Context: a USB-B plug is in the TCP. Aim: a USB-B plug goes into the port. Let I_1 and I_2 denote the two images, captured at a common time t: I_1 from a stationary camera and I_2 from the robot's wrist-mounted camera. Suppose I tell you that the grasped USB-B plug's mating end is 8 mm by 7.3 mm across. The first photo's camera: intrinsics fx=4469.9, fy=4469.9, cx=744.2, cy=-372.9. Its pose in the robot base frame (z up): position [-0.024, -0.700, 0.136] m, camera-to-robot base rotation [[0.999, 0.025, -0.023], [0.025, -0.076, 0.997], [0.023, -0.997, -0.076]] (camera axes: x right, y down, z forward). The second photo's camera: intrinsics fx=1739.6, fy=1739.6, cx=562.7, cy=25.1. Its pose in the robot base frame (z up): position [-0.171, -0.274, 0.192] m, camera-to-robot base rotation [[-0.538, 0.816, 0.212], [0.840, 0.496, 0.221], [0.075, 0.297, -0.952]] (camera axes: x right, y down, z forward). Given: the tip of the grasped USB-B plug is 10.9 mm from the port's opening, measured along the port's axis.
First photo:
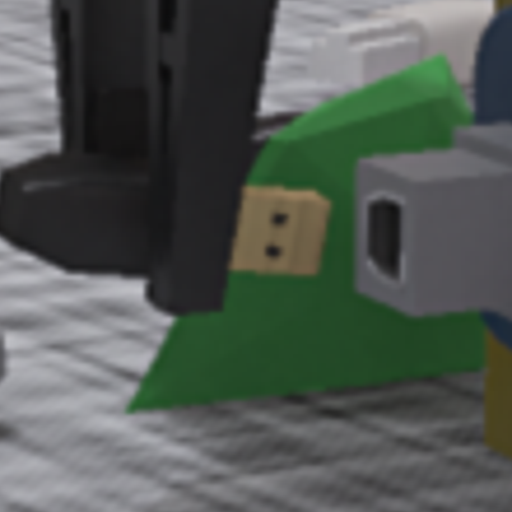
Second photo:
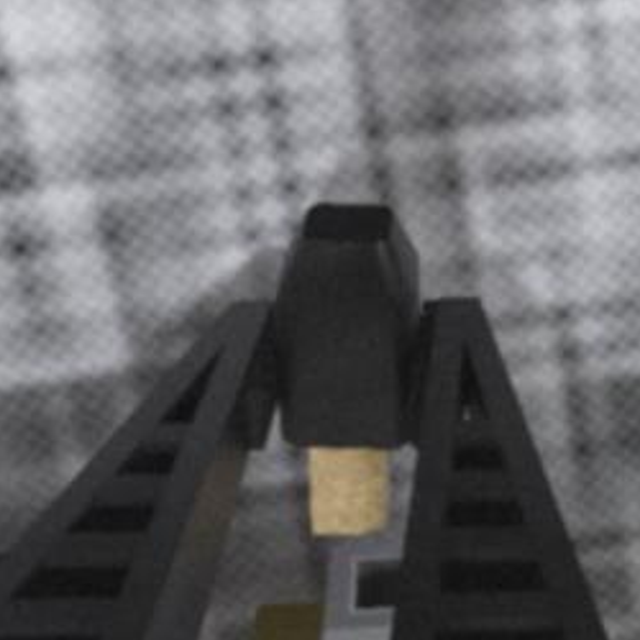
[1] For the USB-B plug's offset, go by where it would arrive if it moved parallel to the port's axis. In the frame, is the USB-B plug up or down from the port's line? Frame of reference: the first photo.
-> It's up from the line in the frame.
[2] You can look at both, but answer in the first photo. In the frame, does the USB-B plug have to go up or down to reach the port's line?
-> It has to go down in the frame.
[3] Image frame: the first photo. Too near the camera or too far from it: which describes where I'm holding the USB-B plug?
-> Too near the camera.
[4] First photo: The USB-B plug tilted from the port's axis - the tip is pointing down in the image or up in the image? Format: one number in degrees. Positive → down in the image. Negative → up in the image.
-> 8.9
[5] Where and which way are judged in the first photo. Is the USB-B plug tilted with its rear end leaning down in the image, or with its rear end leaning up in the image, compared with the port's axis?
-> Up
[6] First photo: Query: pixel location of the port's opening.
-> [385, 236]
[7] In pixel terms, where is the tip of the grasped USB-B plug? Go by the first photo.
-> [311, 230]
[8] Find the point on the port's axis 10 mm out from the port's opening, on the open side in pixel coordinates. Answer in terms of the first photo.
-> [302, 245]
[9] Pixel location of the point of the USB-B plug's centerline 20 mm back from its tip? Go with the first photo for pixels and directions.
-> [139, 217]
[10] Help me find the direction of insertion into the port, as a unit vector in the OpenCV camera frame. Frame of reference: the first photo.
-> [0.85, -0.02, 0.52]
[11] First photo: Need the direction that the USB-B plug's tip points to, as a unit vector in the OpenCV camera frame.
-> [0.86, 0.13, 0.50]
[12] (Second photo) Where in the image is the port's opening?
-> [393, 582]
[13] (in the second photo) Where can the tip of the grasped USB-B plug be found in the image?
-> [352, 509]
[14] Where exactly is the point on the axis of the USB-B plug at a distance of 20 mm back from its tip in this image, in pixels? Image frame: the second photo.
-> [350, 350]
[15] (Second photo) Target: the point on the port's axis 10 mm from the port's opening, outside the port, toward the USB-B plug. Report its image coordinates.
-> [390, 501]
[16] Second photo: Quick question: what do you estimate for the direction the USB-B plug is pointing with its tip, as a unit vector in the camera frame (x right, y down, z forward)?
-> [-0.04, 0.90, 0.44]
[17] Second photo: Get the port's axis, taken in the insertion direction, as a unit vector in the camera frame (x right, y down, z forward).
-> [0.01, 0.95, 0.30]
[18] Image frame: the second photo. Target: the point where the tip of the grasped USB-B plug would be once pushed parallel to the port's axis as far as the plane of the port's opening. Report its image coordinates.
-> [356, 598]
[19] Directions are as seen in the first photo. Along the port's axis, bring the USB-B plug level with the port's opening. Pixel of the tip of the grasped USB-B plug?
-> [401, 221]
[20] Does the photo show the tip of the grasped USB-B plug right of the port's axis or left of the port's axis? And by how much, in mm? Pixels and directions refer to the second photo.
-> 4.0 mm left
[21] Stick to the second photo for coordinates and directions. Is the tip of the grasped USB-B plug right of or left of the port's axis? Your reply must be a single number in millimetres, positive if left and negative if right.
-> 4.0
